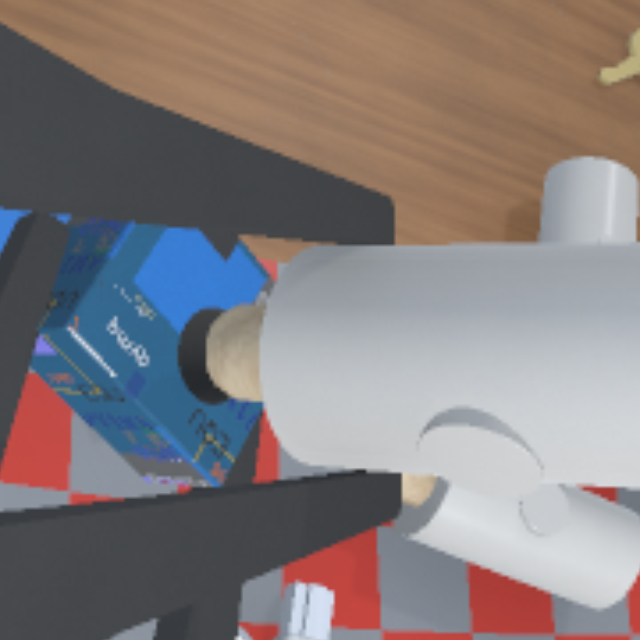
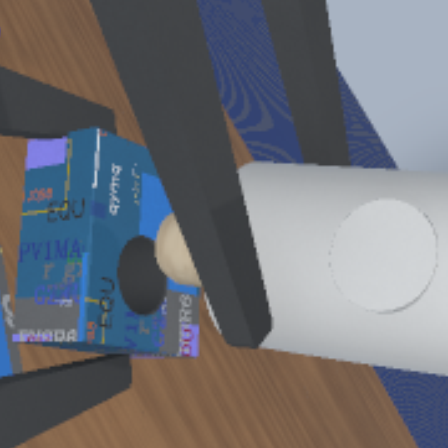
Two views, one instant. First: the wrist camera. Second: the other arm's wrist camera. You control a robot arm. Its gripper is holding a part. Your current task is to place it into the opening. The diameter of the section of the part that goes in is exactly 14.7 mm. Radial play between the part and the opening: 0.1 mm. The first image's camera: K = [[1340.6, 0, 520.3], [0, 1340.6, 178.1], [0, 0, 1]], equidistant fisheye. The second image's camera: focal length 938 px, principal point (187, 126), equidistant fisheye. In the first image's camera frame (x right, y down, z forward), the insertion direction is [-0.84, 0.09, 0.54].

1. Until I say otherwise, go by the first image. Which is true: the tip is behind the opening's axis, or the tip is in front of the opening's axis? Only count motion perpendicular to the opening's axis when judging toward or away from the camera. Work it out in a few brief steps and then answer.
The first image: tip at (228, 351), opening at (213, 355)
The second image: tip at (174, 243), opening at (143, 275)
Let g be the gap along the axis, d the offset away from the first image's camera, and s the offset downward in the first image
s ≈ -0.7 mm
In the first image it looks 2.2 mm out along the axis: 0.69 g + 0.72 d = 2.2
In the second image it looks -5.5 mm across the axis (down is positive): 0.88 d + 0.48 s = -5.5
Solving: g = 9.3 mm, d = -5.9 mm
Answer: in front

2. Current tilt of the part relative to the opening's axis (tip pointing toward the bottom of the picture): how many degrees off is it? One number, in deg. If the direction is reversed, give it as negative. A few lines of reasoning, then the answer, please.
Tip at (228, 351)
50 mm back along its center line: (532, 362)
If it were straight, that would be at (499, 345)
The difference has a component of 18.9 px toward the bottom of the picture
At about 7.54 px/mm, that's 18.9 / 7.54 = 2.5 mm
Its rear end leans asin(2.5 / 50) = 3° that way, so its tip points toward the top of the picture
Answer: -3

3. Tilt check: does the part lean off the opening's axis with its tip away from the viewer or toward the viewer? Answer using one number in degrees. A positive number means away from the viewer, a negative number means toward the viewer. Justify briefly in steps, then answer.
Tip at (228, 351)
50 mm back along its center line: (532, 362)
If it were straight, that would be at (499, 345)
The difference has a component of 37.0 px away from the viewer
At about 4.17 px/mm, that's 37.0 / 4.17 = 8.9 mm
Its rear end leans asin(8.9 / 50) = 10° that way, so its tip points toward the viewer
Answer: -10

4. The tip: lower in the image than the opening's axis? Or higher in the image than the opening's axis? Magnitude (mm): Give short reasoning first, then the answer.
Tip at (228, 351), opening at (213, 355)
Gap along the axis ≈ 9.4 mm
Pushed straight in, it lands at (186, 351)
Its miss has a component of 4.4 px toward the top of the picture
Scale that way ≈ 6.3 px/mm
Offset = 4.4 / 6.3 = 0.7 mm
Answer: higher, 0.7 mm

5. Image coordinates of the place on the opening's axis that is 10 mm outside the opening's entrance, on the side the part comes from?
(258, 355)

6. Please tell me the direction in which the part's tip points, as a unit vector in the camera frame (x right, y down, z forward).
[-0.92, 0.03, 0.39]

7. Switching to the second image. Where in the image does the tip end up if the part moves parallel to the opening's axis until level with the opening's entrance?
(134, 247)

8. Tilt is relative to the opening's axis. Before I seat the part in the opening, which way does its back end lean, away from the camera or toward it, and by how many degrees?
Away from the camera, by 2 degrees.

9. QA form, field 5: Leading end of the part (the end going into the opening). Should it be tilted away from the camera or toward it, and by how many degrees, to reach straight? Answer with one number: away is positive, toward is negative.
2°

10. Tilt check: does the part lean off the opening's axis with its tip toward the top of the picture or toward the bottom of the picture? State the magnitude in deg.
up, 10 deg
